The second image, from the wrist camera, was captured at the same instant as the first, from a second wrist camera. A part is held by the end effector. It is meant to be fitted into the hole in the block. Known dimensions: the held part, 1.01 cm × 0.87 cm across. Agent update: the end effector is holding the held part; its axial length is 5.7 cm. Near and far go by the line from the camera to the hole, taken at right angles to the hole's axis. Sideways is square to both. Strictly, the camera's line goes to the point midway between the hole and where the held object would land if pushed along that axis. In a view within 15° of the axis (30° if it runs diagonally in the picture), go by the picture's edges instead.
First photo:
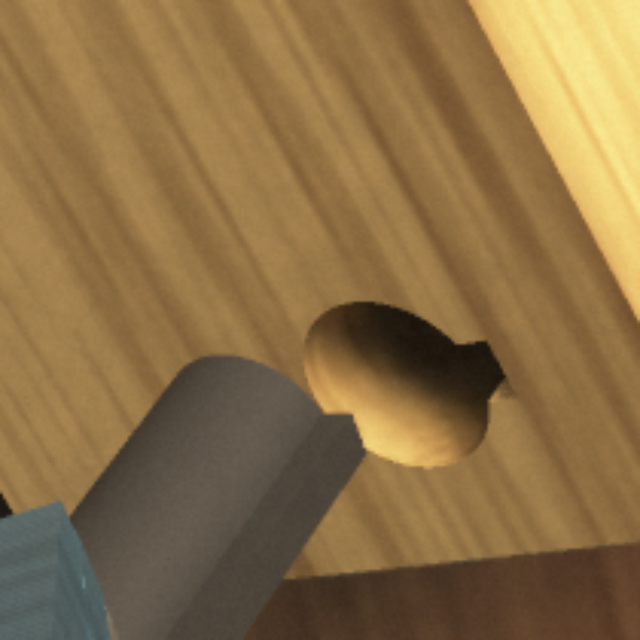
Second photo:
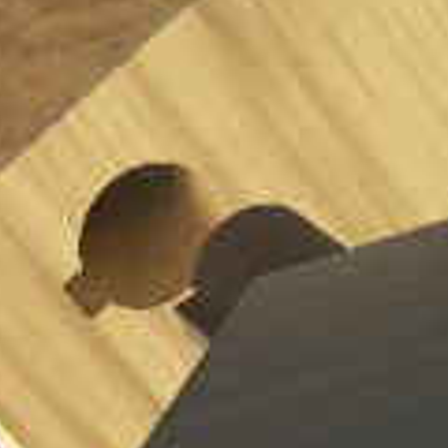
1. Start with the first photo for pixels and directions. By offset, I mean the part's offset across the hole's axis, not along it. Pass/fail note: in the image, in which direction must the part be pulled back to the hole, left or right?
Right
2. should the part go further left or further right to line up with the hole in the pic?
further right
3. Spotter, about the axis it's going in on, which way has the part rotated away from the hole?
Clockwise
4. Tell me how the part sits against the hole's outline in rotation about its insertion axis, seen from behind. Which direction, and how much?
Clockwise, 11 degrees
